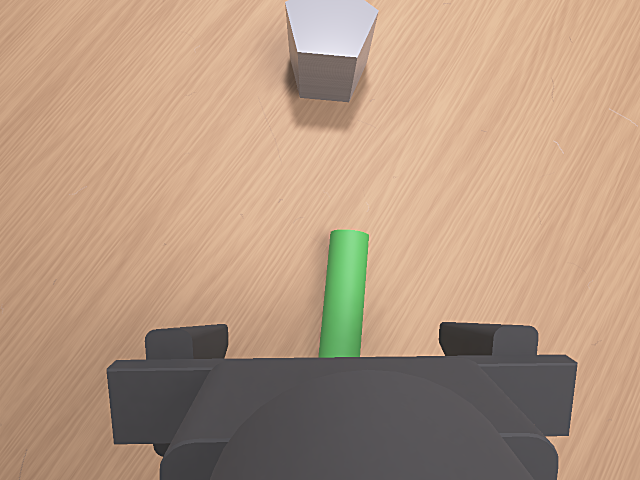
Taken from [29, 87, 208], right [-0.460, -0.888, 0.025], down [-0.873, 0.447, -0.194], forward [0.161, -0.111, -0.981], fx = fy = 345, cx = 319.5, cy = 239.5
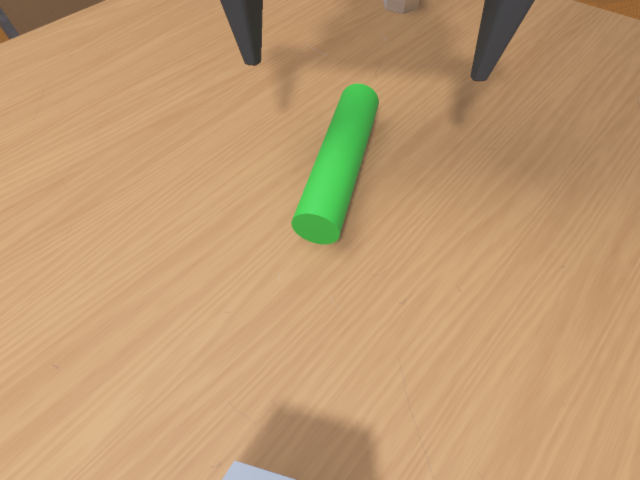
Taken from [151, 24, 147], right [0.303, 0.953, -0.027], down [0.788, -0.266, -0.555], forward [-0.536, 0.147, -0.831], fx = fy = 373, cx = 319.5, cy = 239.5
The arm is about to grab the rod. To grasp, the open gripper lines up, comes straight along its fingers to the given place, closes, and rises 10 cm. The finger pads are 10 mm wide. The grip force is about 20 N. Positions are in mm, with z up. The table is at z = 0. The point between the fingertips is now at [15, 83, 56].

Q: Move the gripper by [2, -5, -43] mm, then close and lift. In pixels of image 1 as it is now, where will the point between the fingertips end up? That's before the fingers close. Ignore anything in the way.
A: [335, 321]

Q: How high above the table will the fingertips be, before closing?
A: 13 mm

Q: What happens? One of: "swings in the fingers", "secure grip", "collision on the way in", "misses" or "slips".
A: secure grip
